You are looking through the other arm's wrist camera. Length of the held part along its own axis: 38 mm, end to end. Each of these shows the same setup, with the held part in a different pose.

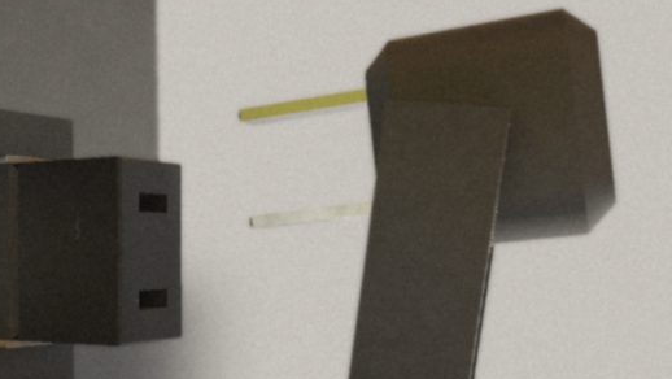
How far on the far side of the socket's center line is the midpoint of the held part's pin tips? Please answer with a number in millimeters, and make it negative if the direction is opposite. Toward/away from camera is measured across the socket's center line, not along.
-2.3
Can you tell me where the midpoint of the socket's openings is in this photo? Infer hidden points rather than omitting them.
(153, 251)
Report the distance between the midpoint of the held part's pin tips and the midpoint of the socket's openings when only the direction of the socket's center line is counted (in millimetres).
15.0 mm

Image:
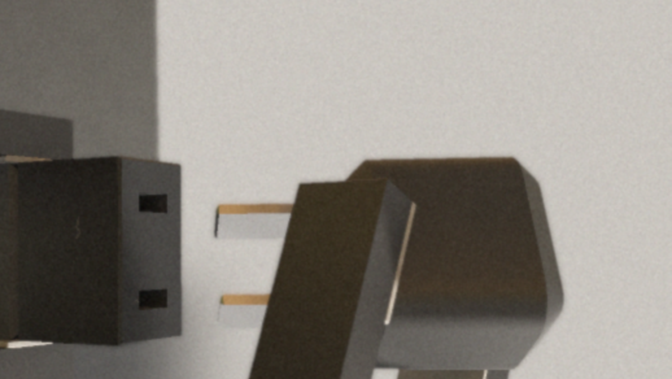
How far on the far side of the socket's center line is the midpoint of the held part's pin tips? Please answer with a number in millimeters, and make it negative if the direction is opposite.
-1.5
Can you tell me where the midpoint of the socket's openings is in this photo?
(153, 251)
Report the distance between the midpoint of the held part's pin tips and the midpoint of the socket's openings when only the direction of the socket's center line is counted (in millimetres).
10.0 mm

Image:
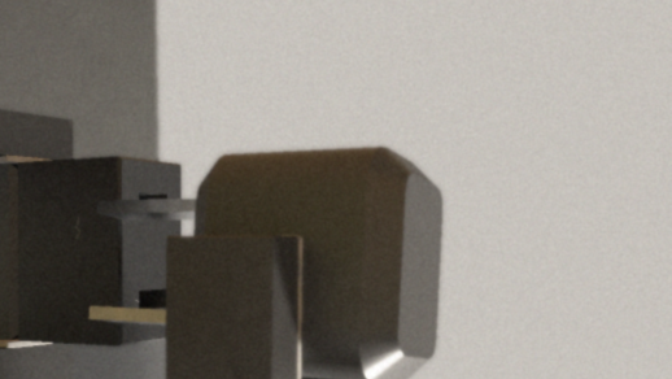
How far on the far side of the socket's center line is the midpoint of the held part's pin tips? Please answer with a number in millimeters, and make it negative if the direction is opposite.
-12.5
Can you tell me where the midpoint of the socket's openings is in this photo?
(153, 251)
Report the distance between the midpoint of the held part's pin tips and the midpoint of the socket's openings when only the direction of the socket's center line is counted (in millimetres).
0.5 mm

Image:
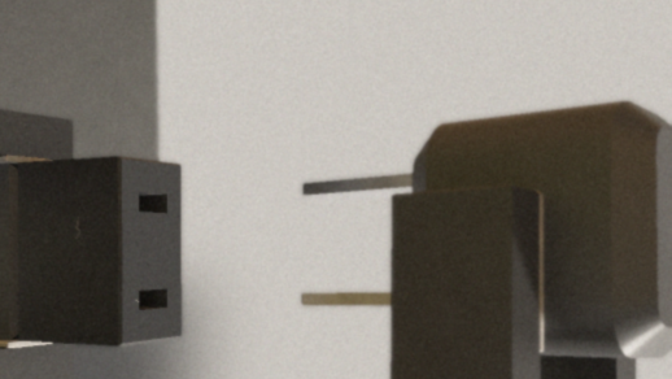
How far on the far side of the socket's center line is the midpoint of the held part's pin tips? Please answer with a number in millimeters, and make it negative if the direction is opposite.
-1.6
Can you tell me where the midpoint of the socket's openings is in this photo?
(153, 251)
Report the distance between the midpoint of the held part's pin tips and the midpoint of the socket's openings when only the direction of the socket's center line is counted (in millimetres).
22.7 mm
